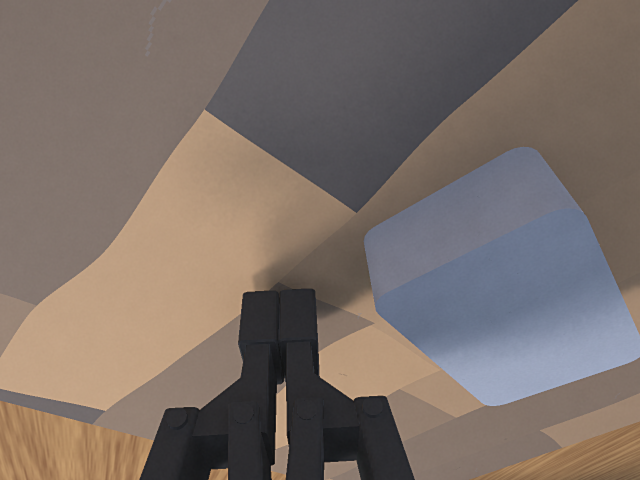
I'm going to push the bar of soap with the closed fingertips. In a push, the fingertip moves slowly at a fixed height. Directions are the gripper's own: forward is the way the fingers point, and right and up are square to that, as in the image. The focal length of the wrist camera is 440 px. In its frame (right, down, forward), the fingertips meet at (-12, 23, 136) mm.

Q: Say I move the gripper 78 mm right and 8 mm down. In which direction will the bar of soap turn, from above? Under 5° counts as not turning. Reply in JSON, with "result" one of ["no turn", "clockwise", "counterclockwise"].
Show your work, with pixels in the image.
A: The push goes from (282, 314) to (524, 314).
In the image, it goes mostly right.
The center of mass is at (506, 298). Projected to the push's height, it's at (498, 280).
The push's line passes below the center of mass.
Pushing right, below the center of mass, turns it counterclockwise.
Answer: {"result": "counterclockwise"}

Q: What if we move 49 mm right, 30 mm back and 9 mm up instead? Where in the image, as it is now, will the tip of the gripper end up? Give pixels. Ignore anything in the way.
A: (472, 378)

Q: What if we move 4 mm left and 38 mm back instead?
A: (262, 441)

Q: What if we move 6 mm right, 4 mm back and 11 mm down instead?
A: (304, 344)

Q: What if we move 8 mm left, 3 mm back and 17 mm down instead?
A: (263, 353)
